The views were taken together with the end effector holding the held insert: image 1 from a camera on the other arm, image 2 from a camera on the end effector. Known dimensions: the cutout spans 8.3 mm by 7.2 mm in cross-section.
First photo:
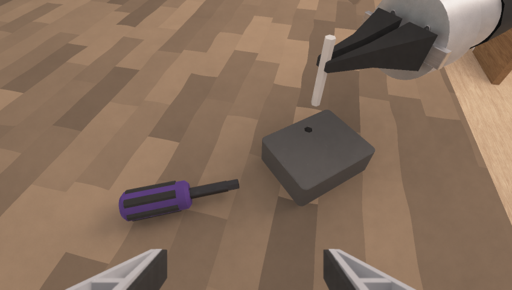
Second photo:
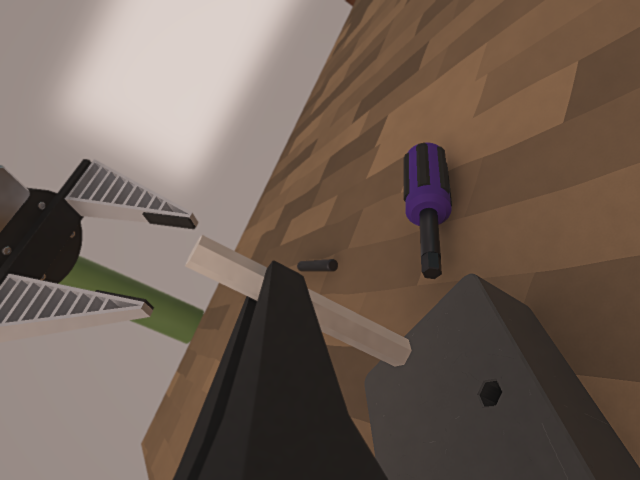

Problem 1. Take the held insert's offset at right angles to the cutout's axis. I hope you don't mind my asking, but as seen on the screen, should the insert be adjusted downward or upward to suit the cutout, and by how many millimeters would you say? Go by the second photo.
Upward, 1 mm
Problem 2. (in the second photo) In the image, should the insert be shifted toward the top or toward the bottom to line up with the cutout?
Toward the top
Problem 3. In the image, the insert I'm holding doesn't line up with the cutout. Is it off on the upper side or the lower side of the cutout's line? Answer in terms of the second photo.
lower
